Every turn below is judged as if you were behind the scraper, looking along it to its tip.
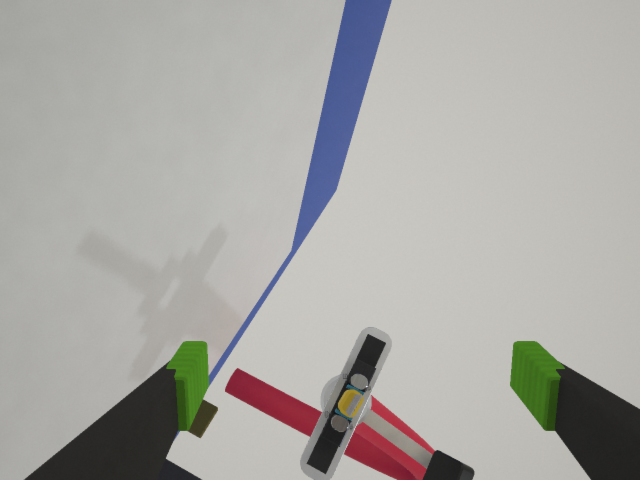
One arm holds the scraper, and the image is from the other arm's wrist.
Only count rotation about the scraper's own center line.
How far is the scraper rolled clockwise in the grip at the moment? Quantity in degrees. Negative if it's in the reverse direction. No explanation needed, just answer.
-6

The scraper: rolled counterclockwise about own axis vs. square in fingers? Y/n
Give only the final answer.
Yes
